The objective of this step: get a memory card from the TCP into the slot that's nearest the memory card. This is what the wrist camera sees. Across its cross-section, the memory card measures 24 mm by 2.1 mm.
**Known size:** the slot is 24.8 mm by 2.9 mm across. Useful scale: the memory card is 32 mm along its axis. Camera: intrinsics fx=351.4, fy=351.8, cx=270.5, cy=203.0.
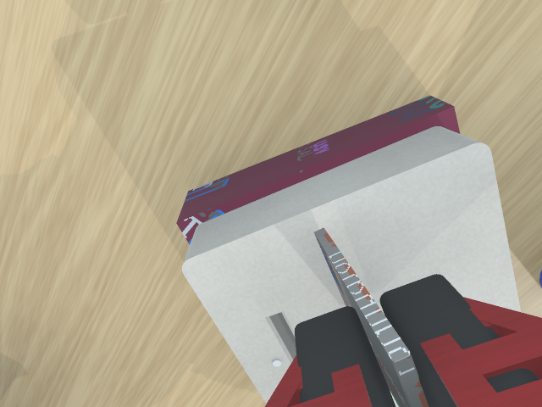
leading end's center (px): (339, 278)
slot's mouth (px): (296, 355)
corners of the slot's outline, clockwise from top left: (269, 318), (281, 314), (320, 387), (309, 391)
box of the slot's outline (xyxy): [269, 314, 320, 391]
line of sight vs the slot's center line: 46.7°
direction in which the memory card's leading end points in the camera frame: [-0.14, -0.34, 0.93]
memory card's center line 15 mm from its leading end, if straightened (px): (358, 332)
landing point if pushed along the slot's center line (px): (336, 271)

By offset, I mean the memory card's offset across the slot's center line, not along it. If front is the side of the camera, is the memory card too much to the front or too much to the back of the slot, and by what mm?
Too much to the front, 20.5 mm.

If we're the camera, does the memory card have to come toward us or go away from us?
away from us

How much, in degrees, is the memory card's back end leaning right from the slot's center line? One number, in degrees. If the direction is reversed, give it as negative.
6.8

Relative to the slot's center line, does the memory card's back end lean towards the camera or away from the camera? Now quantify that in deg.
1.3° towards

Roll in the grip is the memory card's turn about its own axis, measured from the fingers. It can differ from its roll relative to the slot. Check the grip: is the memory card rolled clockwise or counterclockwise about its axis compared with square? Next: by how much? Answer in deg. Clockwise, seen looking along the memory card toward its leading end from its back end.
0.0°

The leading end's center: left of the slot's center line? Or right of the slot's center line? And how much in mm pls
12.5 mm right

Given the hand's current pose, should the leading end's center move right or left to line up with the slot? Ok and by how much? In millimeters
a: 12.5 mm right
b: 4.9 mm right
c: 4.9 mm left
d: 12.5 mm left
d
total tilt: 6.9°
